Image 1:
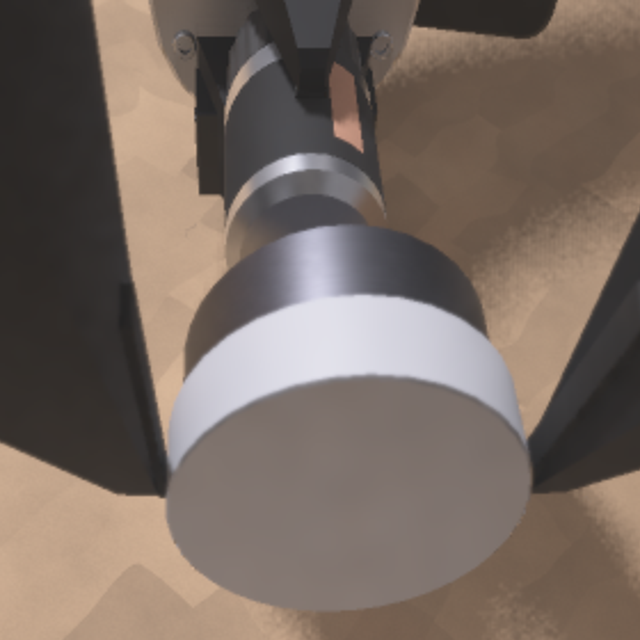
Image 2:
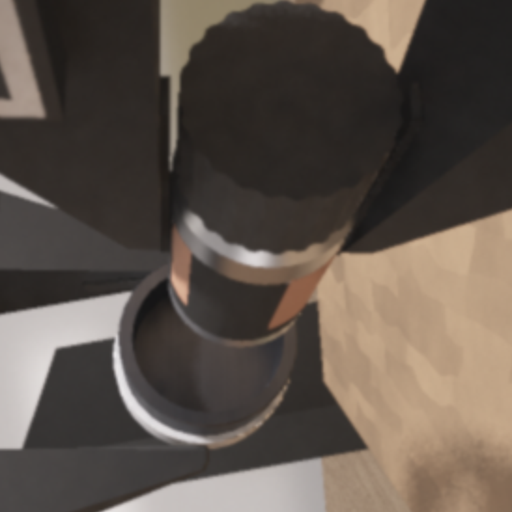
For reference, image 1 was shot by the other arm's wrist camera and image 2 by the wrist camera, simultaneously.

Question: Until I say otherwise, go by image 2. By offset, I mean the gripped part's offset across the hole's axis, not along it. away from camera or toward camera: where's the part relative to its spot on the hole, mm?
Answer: away from camera, 2.6 mm
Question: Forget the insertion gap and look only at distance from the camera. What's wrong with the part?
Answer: Too far from the camera.
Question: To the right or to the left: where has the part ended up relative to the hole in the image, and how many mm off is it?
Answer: To the right, 2.4 mm
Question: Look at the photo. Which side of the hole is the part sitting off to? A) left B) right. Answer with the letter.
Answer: B
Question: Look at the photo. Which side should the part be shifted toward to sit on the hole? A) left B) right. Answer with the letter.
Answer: A
